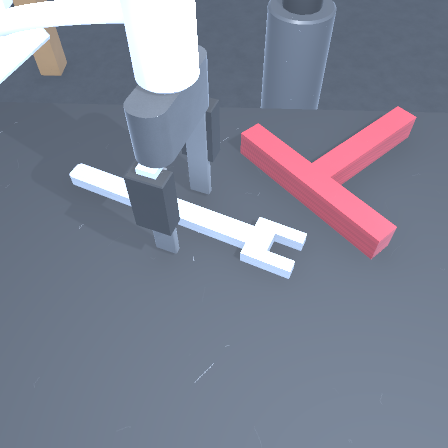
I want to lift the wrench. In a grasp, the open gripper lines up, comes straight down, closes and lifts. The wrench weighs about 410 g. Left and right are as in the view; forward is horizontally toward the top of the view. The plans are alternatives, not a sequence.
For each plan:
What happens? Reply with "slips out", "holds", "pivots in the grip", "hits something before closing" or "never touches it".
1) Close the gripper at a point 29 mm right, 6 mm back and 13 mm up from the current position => never touches it
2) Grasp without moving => holds
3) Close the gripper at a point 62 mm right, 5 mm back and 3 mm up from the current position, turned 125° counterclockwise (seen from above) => hits something before closing
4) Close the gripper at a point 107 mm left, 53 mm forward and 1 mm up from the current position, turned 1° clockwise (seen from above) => pivots in the grip
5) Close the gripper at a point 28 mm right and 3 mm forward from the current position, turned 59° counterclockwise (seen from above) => hits something before closing
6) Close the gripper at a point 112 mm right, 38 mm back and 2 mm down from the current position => hits something before closing
